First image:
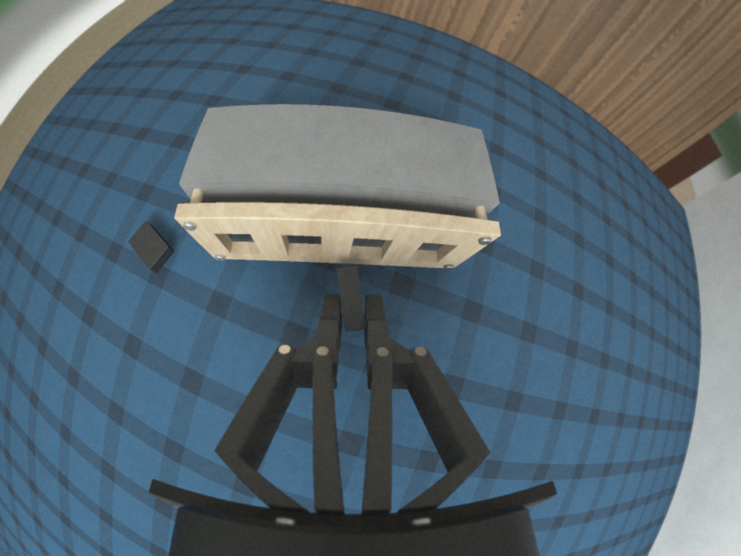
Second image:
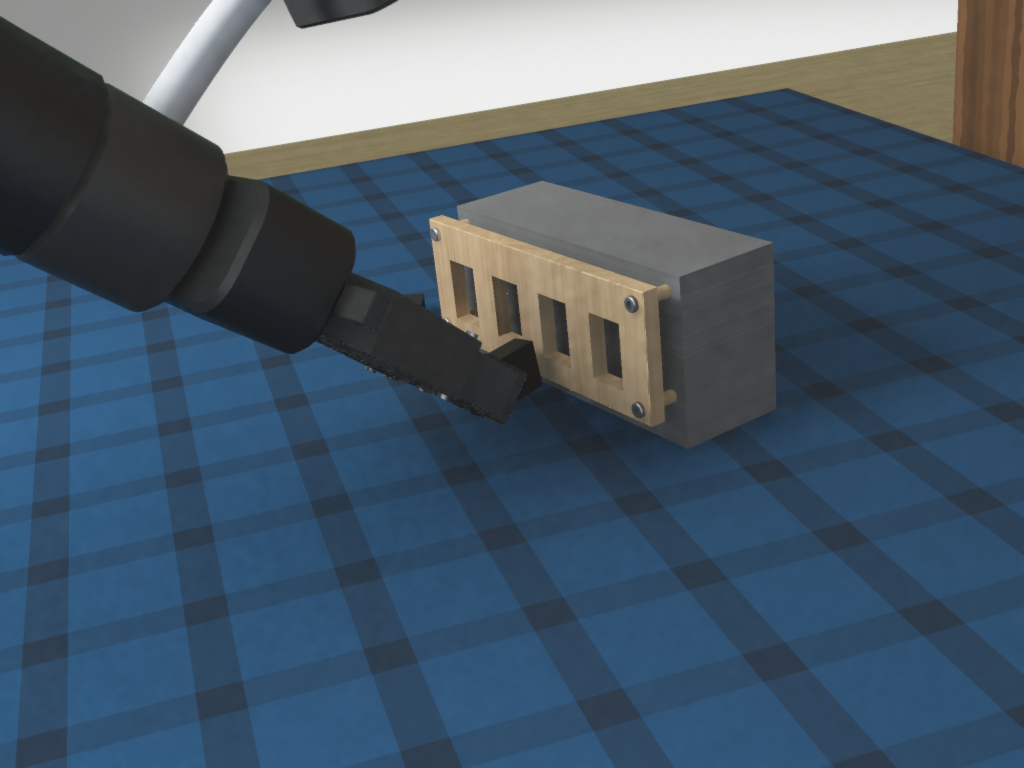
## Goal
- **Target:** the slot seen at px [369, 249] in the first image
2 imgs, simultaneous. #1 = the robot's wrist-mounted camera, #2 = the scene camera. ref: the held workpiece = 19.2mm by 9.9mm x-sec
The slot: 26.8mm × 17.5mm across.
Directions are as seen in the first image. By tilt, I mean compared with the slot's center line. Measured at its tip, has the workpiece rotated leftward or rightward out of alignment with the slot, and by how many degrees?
Leftward, 8.6°
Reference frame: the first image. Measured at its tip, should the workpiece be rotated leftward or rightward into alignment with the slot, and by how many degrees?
Rightward, 8.6°
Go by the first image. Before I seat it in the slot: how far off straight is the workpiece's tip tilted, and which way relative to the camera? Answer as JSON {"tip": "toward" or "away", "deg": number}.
{"tip": "toward", "deg": 4.7}
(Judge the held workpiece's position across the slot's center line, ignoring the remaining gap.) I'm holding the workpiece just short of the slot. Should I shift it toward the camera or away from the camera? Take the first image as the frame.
I should shift it toward the camera.
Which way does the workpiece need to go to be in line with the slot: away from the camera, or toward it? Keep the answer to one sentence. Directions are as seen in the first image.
It needs to go toward the camera.
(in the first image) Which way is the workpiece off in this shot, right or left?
It's off to the left.
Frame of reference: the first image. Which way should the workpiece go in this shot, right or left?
It should go right.
